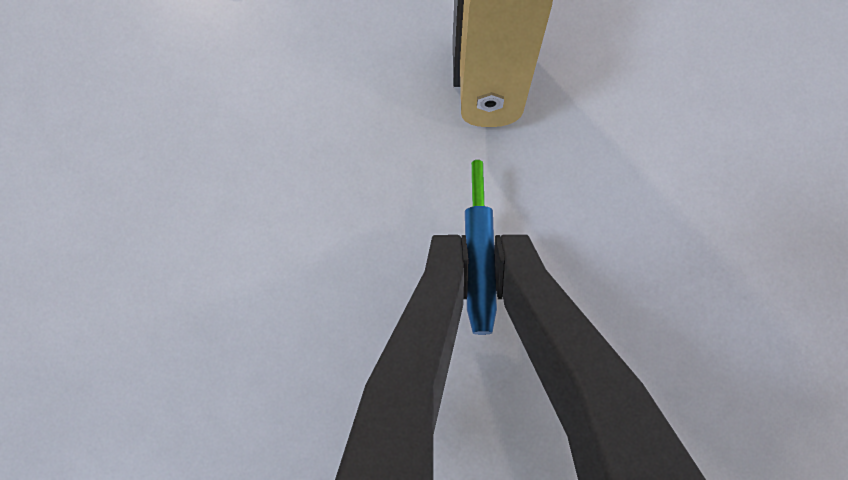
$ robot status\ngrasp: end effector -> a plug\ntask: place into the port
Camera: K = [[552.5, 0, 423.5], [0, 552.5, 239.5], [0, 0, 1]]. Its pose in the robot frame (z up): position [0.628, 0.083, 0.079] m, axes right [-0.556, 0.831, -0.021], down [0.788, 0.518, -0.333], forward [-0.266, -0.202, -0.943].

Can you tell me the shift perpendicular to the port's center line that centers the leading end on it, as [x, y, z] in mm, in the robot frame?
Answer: [-2.8, 4.3, 0.8]
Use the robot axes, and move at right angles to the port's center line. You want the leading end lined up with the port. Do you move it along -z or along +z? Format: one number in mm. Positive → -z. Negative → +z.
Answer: -0.8
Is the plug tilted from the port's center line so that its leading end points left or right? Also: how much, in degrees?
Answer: 0 deg
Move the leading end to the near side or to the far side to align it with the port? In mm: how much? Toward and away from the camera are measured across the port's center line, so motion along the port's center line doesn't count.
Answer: 0.3 mm to the near side
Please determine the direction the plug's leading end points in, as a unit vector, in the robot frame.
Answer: [-0.83, -0.55, 0.00]
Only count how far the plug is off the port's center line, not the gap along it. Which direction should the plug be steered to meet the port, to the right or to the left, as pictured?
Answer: It should be steered to the right.
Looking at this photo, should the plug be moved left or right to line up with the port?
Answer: It should be moved right.
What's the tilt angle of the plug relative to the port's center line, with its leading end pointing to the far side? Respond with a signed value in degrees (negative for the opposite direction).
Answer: 0
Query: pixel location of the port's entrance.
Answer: (490, 103)
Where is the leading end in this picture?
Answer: (477, 161)
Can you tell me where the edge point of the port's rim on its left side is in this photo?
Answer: (484, 104)
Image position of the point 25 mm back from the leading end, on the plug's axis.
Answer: (479, 231)
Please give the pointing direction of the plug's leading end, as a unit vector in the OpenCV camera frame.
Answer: [0.00, -0.94, 0.33]
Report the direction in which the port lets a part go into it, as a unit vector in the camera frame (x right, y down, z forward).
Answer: [0.00, -0.94, 0.33]
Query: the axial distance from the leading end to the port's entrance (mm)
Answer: 21.7
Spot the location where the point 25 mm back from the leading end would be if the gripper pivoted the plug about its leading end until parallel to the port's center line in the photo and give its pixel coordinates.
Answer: (479, 231)
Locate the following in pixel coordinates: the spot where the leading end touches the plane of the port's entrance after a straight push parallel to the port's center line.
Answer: (475, 105)
